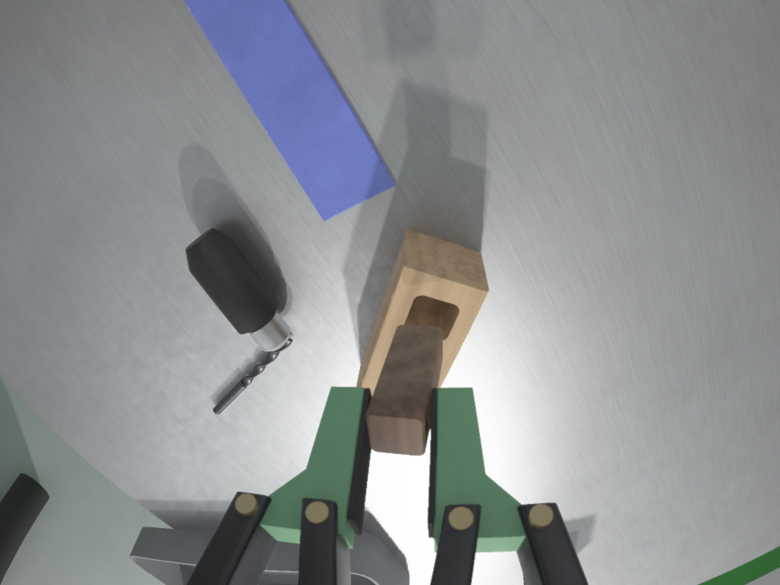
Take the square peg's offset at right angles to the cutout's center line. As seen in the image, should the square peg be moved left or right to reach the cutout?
Right
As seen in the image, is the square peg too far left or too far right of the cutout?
Too far left
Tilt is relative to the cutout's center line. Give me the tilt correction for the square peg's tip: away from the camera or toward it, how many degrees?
Toward the camera, 3°
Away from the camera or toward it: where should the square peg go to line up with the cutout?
Away from it
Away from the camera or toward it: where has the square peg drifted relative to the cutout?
Toward it
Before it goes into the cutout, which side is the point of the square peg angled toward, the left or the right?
It's angled toward the right.
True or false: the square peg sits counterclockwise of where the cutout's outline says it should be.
True.
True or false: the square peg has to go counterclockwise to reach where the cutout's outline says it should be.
False.
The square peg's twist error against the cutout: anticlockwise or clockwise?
The twist error is anticlockwise.
